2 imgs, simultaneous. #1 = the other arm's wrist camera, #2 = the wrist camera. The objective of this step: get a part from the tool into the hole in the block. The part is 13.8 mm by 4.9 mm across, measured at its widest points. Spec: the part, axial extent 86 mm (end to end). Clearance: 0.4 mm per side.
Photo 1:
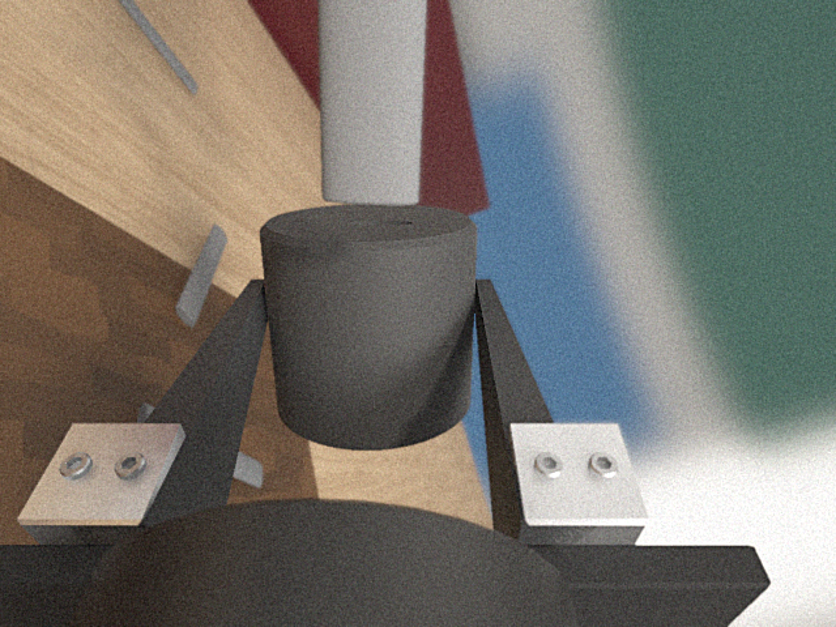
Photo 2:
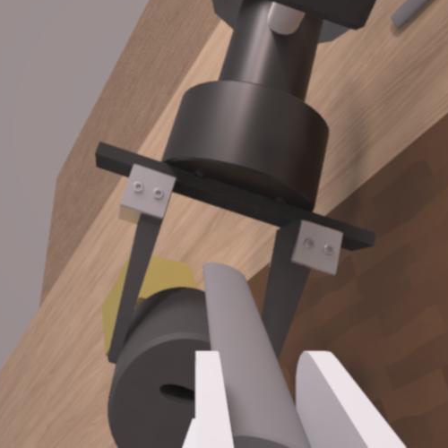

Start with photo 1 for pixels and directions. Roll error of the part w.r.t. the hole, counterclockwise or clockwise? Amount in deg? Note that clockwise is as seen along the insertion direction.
Counterclockwise, 1°
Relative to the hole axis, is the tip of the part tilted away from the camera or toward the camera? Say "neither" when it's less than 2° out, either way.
neither
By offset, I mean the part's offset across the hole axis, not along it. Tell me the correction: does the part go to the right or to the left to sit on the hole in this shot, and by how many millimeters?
To the right, 2 millimeters
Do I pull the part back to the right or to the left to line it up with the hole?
right
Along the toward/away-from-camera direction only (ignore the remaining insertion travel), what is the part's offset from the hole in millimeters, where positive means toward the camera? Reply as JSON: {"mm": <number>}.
{"mm": 46}
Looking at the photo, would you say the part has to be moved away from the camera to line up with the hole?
Yes
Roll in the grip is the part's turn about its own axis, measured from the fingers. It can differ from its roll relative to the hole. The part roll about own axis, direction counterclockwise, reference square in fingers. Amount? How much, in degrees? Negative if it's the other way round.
-18
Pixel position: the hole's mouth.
[381, 223]
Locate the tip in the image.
[370, 202]
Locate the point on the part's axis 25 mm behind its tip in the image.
[372, 4]
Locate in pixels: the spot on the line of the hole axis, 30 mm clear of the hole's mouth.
[377, 81]
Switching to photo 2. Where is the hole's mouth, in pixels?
[180, 394]
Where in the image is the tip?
[223, 272]
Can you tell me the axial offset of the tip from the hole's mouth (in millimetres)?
12 mm
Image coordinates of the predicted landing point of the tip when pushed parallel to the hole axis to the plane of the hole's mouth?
[220, 261]
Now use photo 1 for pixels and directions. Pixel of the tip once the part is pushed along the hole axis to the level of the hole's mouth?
[372, 280]
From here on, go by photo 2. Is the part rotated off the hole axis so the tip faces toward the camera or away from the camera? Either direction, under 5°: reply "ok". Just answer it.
ok
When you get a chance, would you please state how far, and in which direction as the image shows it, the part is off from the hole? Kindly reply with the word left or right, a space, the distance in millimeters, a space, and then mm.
right 20 mm
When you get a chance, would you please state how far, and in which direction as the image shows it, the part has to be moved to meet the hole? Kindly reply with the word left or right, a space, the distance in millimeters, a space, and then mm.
left 20 mm
